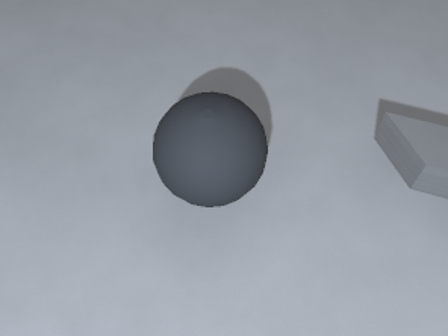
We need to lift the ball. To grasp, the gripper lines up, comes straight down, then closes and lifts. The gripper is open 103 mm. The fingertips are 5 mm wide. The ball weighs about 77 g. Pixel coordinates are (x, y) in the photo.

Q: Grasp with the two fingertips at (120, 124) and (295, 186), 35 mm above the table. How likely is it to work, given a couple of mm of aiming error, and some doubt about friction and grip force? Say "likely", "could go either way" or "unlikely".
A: likely
